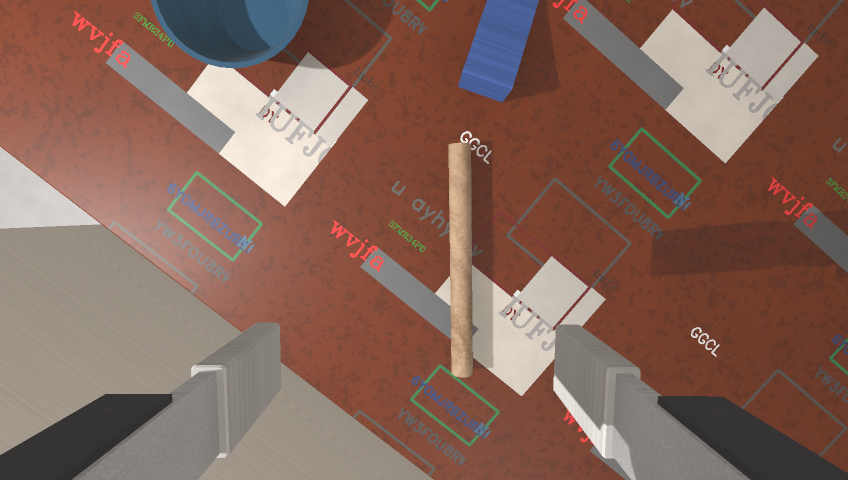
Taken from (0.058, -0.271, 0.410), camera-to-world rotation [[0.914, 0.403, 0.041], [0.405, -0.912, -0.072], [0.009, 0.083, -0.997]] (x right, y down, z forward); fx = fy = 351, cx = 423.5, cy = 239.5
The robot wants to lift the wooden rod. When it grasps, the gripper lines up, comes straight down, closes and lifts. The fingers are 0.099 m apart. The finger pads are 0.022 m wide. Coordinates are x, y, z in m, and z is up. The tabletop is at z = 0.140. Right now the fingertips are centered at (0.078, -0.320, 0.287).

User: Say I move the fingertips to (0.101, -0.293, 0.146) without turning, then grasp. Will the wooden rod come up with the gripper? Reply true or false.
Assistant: true

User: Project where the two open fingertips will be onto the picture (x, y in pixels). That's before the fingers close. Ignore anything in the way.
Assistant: (395, 260) and (526, 261)

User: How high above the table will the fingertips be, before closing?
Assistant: 0.006 m
